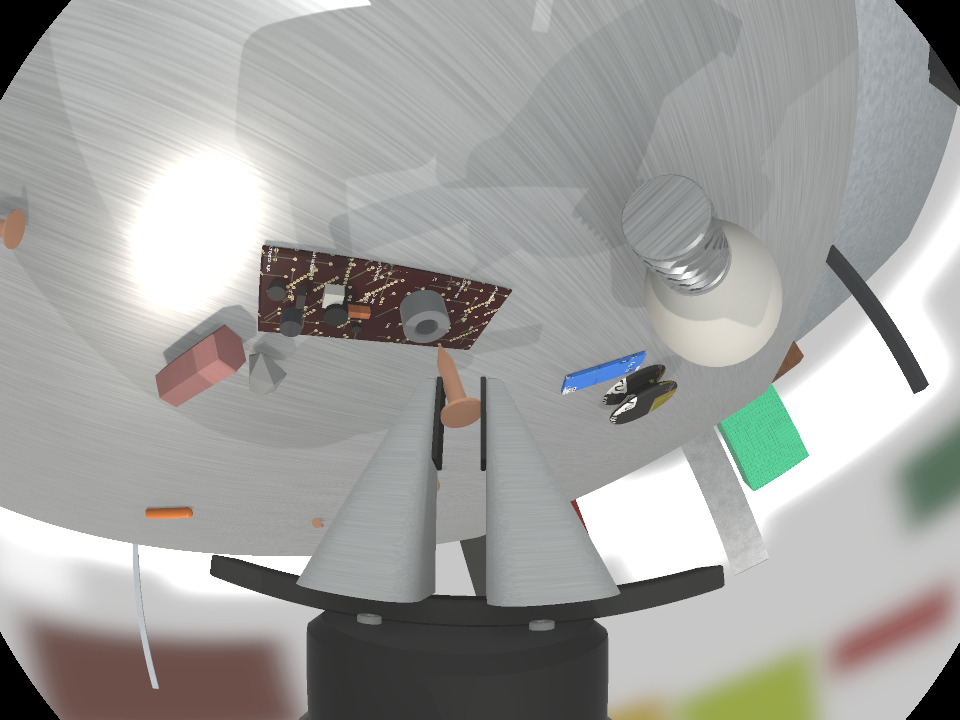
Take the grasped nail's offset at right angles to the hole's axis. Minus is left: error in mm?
2.4 mm

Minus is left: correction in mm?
-2.4 mm

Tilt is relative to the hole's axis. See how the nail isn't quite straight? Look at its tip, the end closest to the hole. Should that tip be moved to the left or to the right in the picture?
Right

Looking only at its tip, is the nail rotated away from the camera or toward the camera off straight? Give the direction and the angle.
Away from the camera, 10.1°
